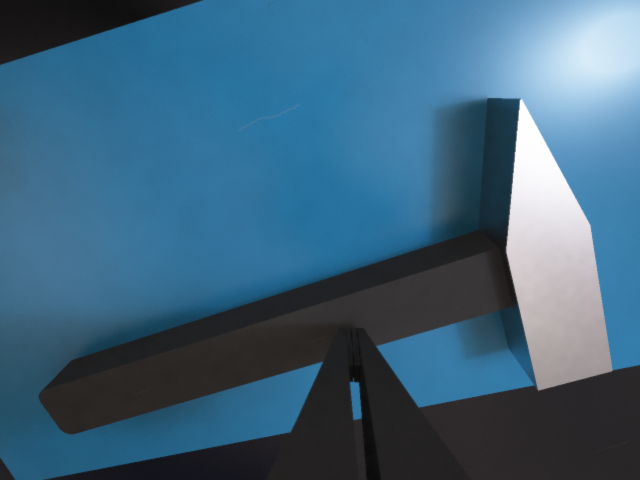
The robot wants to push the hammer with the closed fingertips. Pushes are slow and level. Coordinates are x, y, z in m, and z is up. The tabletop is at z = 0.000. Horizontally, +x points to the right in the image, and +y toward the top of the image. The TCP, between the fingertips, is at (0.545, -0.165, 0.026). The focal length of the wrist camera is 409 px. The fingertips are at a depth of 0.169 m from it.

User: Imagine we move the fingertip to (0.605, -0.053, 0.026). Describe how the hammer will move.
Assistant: It slides along with almost no turn.

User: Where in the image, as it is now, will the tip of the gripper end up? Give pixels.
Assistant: (550, 34)

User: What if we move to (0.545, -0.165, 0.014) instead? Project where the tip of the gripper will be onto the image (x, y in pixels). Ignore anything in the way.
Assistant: (349, 320)

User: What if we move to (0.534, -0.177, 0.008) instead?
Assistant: (324, 336)

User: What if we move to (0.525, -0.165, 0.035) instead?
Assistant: (301, 346)

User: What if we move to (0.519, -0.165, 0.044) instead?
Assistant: (285, 360)

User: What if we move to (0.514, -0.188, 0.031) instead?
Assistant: (276, 389)

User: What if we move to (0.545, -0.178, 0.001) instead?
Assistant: (347, 330)

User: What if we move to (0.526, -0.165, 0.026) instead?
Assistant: (305, 334)
